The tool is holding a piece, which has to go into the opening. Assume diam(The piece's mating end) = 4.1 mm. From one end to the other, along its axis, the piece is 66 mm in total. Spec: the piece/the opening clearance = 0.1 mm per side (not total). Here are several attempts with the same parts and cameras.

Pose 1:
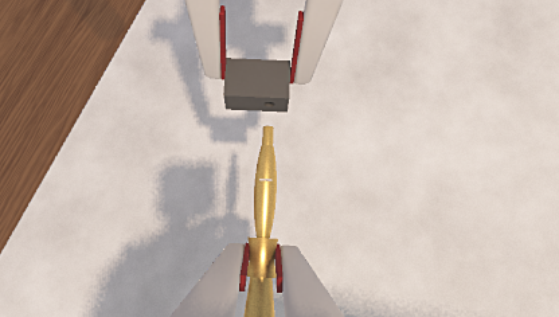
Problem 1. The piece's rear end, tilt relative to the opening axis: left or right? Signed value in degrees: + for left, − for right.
0

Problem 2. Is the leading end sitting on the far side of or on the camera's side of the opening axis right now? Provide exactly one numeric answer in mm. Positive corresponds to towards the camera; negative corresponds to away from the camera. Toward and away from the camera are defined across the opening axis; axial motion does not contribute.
-1.6
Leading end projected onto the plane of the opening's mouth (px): [269, 106]

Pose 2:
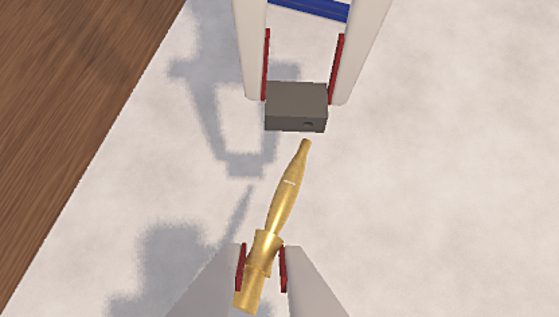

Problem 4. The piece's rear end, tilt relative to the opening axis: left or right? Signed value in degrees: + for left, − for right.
+20

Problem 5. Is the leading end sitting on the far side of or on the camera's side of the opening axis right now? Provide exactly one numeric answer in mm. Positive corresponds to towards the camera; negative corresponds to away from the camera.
-3.5
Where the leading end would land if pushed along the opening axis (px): [306, 128]

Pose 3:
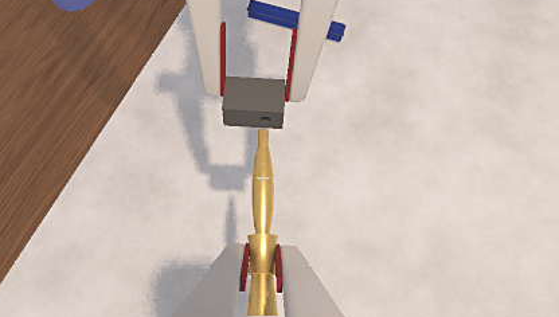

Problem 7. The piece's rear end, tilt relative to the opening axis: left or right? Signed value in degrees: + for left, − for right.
-4

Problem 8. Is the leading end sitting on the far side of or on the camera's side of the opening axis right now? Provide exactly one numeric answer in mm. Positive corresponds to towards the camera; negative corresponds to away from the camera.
+2.0
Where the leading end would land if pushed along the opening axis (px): [264, 116]

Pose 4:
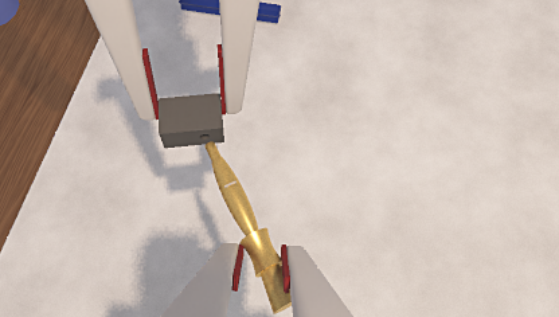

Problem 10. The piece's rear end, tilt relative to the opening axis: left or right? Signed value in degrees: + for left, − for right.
-20
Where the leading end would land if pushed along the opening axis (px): [209, 136]

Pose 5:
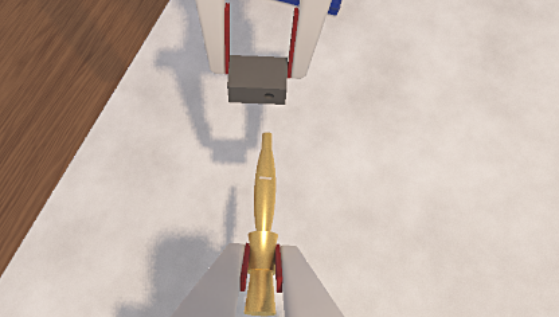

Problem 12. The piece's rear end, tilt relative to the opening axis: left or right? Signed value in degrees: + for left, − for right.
0

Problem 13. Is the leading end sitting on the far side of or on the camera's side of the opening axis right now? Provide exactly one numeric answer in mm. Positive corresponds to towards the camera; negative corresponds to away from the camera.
0.0
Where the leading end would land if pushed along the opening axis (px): [268, 96]

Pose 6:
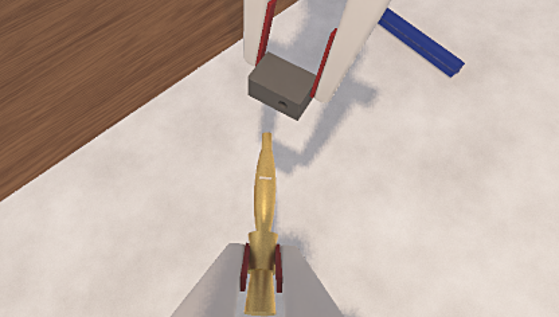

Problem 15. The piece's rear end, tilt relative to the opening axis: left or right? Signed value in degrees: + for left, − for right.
-29

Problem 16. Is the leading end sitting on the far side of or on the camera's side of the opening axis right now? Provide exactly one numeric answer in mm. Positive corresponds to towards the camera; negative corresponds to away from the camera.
-3.9
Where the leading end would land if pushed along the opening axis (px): [283, 110]

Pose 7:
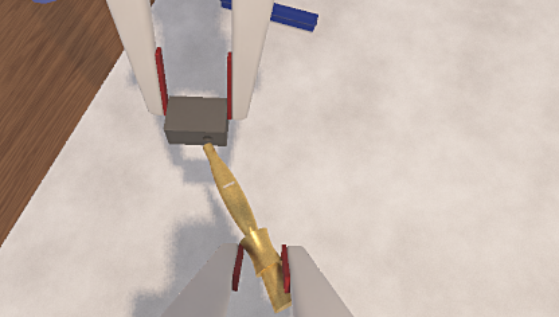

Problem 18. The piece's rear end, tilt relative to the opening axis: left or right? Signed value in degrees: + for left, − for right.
-29

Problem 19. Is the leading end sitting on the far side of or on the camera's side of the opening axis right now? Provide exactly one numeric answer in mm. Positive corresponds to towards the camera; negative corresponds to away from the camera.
+4.5
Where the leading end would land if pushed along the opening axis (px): [208, 133]

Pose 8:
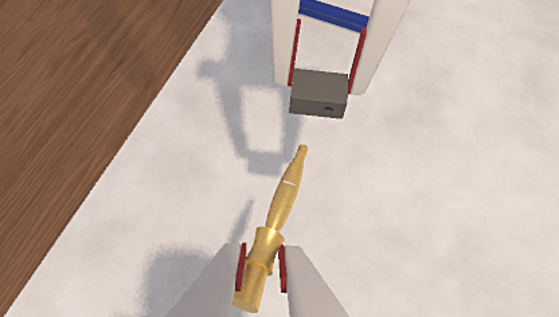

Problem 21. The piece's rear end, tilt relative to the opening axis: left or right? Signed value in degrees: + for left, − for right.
+13

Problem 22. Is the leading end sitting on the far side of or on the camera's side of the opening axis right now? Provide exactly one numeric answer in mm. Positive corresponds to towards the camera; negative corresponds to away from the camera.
+4.1
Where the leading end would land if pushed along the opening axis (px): [307, 103]
